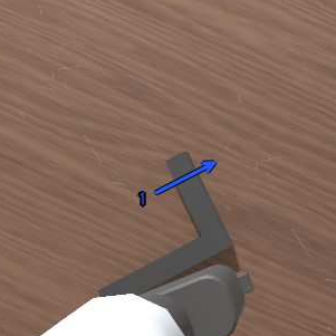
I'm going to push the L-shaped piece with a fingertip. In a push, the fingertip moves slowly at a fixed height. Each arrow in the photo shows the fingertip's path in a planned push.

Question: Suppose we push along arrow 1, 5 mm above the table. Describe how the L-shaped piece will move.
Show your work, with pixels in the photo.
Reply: The push goes from [156, 192] to [213, 163].
In the photo, it goes mostly right.
The center of mass is at [177, 238].
The push's line passes above the center of mass.
Pushing right, above the center of mass, turns it clockwise.
Answer: It slides, and turns clockwise by about 30° (seen from above).
